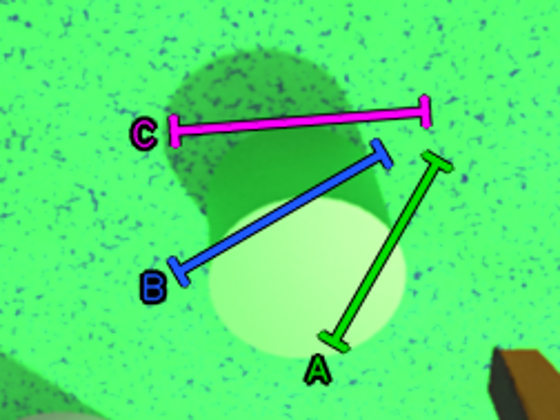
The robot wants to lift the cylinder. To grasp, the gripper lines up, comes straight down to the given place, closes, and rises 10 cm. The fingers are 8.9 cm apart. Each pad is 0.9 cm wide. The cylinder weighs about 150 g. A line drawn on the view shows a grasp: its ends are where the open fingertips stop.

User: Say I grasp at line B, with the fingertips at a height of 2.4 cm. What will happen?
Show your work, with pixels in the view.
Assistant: Open fingertips: [178, 271] and [381, 153]
Way in: clear.
The fingers overlap it by 2.2 cm from their tips.
Width at the pads: 6.4 cm
Once gripped, the pads press on it about 10° from head-on.
Weight: about 150 g
Center of mass: [299, 237], 1.4 cm horizontally from the middle of where it's gripped
The pads can hold that.
Answer: It's held firmly, and lifts cleanly.
